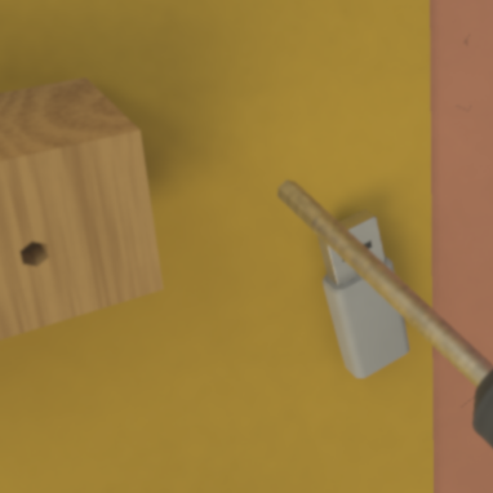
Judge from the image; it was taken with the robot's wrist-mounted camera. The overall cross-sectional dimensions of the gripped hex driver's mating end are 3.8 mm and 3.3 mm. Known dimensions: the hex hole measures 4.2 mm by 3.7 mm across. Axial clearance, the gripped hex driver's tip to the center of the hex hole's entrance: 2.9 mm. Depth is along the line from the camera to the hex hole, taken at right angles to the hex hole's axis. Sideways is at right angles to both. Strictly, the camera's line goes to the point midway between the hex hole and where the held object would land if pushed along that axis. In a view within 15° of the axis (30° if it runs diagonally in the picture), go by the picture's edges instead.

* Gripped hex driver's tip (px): (285, 188)
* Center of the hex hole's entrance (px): (34, 254)
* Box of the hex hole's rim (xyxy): [20, 241, 48, 266]
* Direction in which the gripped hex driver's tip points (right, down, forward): [-0.65, -0.55, 0.53]
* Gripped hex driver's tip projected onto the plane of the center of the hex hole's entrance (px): (277, 181)
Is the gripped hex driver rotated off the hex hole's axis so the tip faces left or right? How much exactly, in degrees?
0.0°
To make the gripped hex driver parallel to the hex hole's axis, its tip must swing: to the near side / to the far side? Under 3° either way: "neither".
Far side
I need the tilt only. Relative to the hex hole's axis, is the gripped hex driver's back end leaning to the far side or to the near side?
Far side
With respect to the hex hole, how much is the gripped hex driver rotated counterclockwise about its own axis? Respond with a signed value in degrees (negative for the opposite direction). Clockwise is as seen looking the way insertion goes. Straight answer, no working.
0.1
